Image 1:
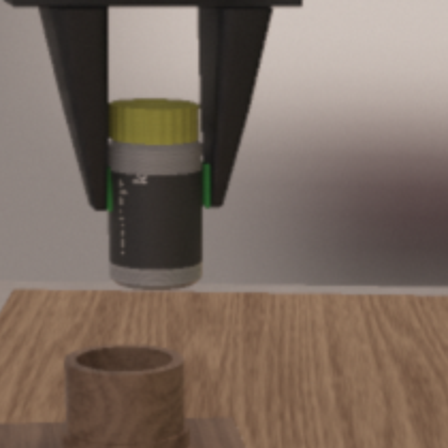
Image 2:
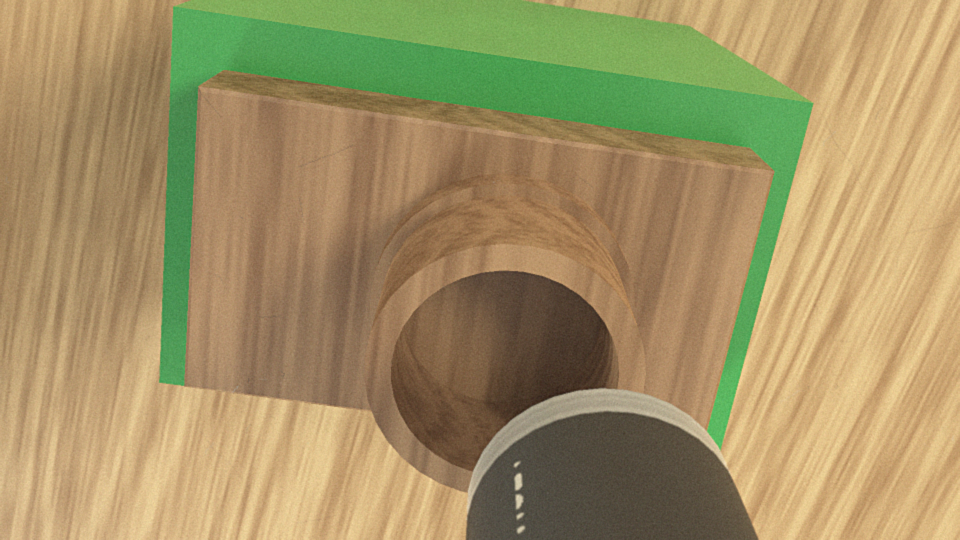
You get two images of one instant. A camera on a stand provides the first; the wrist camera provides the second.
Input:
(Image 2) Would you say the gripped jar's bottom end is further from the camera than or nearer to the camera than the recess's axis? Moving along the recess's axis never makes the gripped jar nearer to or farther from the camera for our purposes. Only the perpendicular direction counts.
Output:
further
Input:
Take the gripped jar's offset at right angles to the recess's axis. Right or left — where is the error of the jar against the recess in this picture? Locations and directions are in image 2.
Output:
Right
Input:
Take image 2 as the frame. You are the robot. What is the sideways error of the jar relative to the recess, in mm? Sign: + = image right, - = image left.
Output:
+11.1 mm
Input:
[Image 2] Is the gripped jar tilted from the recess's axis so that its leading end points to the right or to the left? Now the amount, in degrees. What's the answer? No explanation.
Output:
0°
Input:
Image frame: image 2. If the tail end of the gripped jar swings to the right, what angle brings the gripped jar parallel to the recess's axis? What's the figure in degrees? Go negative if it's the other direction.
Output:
0
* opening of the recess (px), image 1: (124, 358)
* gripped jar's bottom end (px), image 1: (155, 281)
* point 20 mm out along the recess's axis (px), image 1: (123, 305)
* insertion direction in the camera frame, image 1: [-0.02, 0.94, 0.34]
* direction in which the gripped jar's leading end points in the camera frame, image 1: [-0.02, 0.94, 0.34]
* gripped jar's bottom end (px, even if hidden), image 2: (597, 497)
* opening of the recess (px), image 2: (504, 377)
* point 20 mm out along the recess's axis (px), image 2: (507, 443)
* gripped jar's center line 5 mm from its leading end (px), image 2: (601, 520)
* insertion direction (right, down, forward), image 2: [0.01, -0.35, 0.94]
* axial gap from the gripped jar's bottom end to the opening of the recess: 29.1 mm
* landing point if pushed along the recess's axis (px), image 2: (578, 392)
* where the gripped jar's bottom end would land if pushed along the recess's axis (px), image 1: (156, 358)
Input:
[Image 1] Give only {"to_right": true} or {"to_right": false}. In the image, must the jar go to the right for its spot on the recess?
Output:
{"to_right": false}
